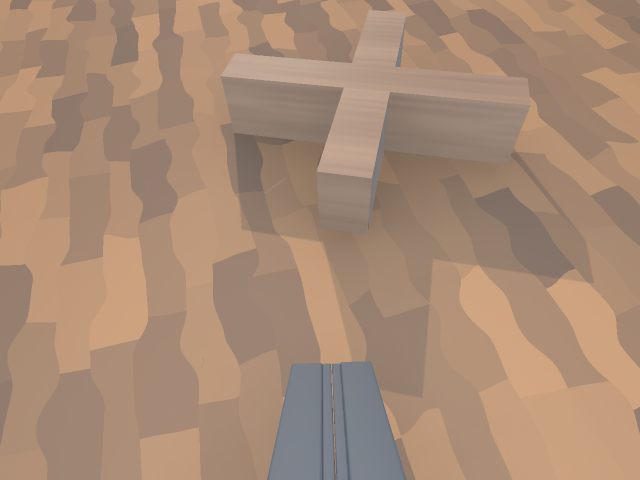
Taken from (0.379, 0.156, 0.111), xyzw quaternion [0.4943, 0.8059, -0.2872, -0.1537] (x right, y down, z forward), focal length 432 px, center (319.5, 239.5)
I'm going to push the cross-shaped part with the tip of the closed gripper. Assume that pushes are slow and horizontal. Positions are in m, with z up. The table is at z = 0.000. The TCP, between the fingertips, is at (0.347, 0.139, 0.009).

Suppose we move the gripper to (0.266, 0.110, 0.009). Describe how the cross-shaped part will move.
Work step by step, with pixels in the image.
The push goes from (332, 382) to (361, 147).
In the image, it goes mostly up.
The center of mass is at (368, 107). Projected to the push's height, it's at (367, 115).
The push's line passes through the center of mass.
Pushing up, through the center of mass, slides it with almost no turn.
Answer: It slides along with almost no turn.
